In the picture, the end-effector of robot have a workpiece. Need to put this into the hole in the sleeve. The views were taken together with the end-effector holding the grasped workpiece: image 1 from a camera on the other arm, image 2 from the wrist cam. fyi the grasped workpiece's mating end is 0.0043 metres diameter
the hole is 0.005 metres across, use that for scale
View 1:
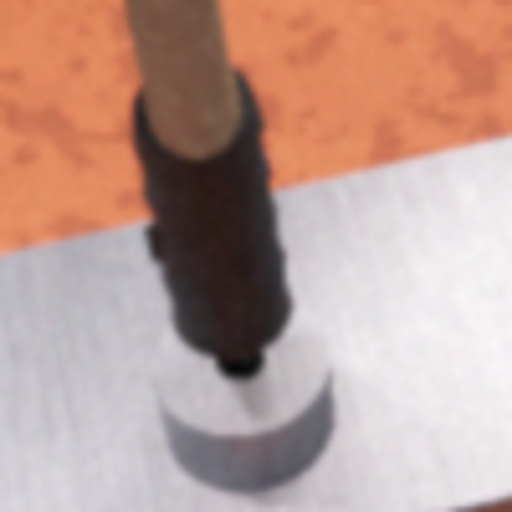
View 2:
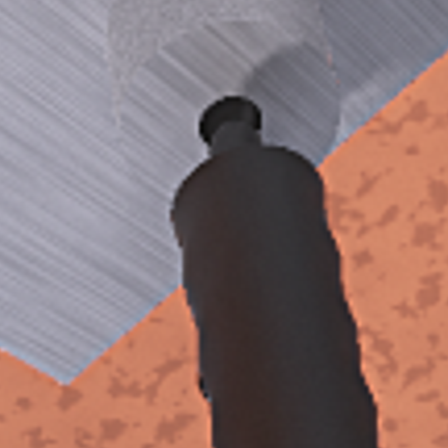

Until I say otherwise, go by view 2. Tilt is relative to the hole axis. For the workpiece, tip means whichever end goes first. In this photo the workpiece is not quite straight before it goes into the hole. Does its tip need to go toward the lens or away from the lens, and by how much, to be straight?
Away from the lens, 3°

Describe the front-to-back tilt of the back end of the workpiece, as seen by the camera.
Leaning away from the camera

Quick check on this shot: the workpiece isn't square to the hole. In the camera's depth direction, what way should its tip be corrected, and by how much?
Away from the camera, 3°
